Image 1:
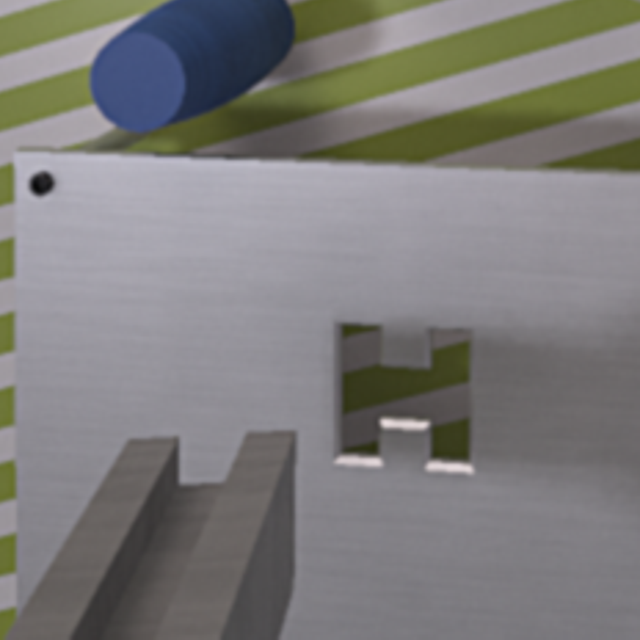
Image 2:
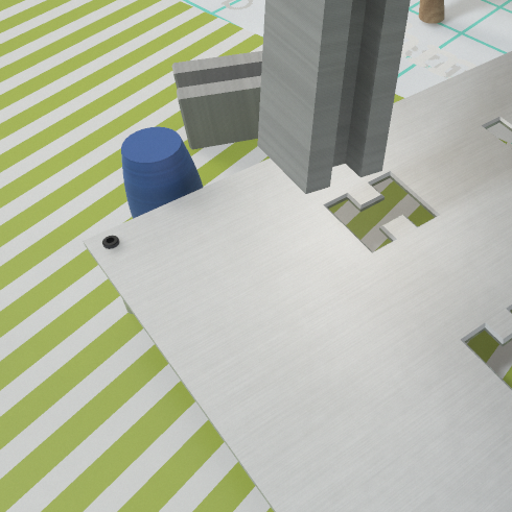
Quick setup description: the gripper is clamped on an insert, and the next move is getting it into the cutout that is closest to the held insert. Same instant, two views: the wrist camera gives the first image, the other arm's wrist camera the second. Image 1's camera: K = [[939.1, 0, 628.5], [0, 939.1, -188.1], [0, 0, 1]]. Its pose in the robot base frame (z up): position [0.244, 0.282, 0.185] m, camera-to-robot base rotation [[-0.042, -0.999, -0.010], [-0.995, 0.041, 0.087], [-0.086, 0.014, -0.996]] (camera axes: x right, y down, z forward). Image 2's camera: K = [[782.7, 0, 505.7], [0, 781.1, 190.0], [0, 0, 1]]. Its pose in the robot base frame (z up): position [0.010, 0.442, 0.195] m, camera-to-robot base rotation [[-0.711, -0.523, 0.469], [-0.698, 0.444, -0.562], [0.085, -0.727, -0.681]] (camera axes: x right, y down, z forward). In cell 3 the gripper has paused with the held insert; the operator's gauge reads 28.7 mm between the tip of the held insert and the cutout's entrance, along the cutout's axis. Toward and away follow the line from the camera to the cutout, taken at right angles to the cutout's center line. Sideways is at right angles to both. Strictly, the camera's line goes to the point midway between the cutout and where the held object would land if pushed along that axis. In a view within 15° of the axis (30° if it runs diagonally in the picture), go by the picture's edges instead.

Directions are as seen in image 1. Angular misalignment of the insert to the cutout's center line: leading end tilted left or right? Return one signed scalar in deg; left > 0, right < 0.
9
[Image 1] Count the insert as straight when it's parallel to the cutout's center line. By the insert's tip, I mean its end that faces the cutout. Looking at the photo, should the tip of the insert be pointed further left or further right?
It should be pointed further right.
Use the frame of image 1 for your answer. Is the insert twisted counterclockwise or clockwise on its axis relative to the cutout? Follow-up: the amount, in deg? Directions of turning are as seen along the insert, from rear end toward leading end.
1° clockwise
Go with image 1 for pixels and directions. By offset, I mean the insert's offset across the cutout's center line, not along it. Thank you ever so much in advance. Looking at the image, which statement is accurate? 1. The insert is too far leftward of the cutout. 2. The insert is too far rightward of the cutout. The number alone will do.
1
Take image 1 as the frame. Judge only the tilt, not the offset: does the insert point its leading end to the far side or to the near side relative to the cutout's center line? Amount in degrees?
6° to the far side
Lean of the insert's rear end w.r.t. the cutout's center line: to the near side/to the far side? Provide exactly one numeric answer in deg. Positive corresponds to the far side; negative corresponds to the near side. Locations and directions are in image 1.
-6
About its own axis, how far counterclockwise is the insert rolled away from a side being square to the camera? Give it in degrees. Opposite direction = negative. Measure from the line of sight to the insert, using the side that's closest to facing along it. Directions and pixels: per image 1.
23
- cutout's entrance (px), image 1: (403, 396)
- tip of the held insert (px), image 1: (214, 510)
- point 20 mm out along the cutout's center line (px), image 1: (360, 480)
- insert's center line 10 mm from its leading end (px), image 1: (189, 566)
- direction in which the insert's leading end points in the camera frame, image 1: [-0.11, -0.01, 0.99]
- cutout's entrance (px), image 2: (381, 209)
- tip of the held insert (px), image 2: (320, 160)
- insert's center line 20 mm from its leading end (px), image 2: (327, 94)
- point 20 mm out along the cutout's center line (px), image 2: (380, 159)
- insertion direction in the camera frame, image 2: [-0.09, 0.73, 0.68]
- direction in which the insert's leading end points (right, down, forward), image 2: [-0.22, 0.80, 0.56]
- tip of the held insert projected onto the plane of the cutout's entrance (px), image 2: (327, 236)
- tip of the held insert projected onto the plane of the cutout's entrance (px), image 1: (300, 386)
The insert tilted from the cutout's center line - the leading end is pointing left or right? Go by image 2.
left
